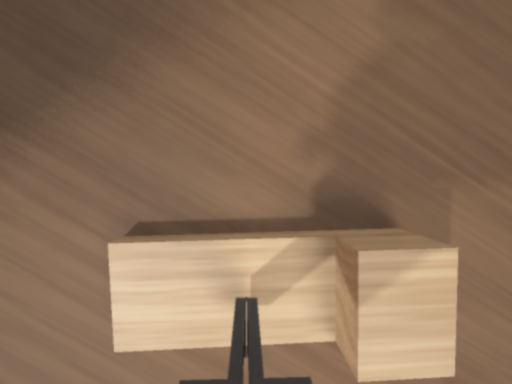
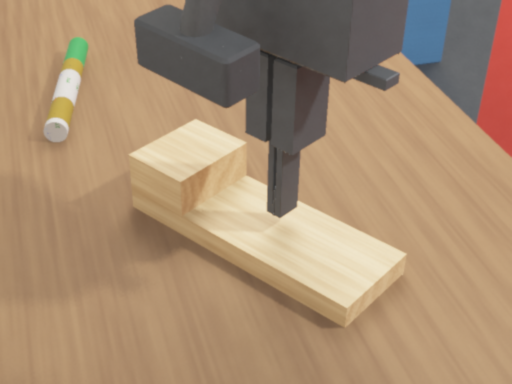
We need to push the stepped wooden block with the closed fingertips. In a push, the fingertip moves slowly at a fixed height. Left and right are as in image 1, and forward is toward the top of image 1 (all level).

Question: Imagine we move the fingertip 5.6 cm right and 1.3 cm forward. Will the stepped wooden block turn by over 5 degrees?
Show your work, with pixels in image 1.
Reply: The push goes from (246, 312) to (362, 284).
In image 1, it goes mostly right.
The center of mass is at (301, 290). Projected to the push's height, it's at (306, 300).
The push's line passes through the center of mass.
Pushing right, through the center of mass, slides it with almost no turn.
Answer: No

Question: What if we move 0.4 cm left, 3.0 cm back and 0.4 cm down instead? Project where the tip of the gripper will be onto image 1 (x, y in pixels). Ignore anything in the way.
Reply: (239, 365)

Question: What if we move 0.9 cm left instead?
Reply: (226, 313)

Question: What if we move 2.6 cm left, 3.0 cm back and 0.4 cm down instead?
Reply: (194, 368)

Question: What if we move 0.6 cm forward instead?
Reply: (246, 300)

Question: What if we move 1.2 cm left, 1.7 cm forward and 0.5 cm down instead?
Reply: (221, 273)
